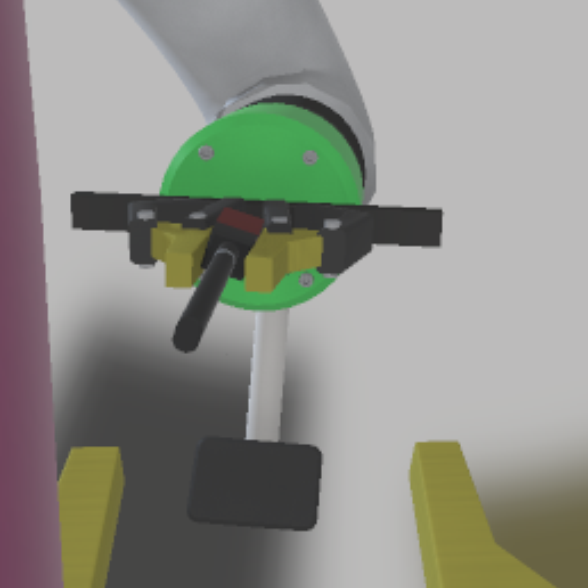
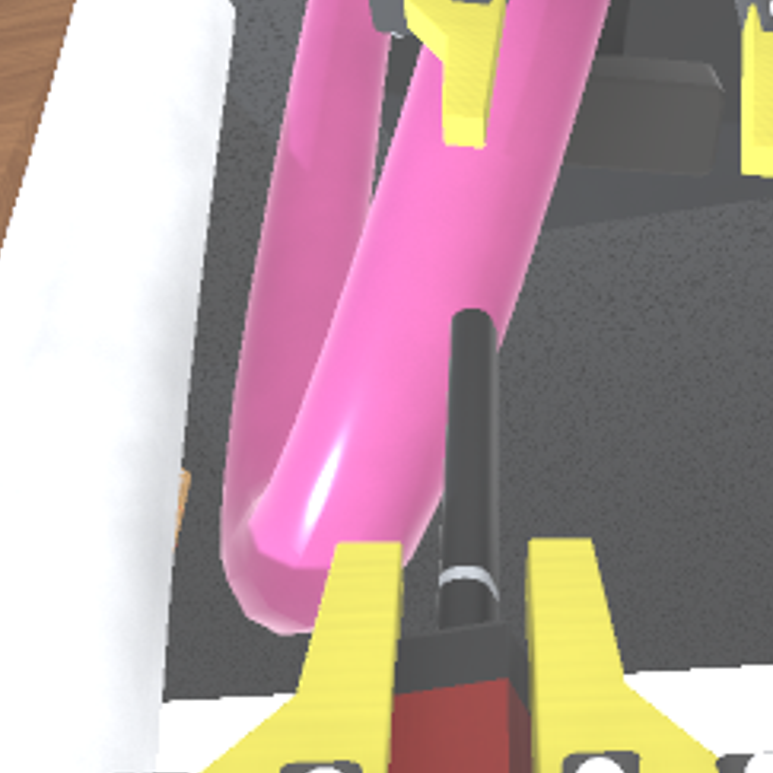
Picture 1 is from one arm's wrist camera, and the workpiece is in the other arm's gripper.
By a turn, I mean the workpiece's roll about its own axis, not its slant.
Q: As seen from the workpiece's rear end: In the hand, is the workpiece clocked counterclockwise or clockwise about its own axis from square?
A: Counterclockwise
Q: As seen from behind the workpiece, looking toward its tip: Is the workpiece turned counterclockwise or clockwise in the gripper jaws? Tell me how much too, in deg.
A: 17° counterclockwise
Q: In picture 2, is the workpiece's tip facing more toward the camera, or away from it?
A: Away
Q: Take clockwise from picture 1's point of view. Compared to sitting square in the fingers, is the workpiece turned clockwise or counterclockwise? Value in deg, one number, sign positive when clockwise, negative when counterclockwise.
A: 17
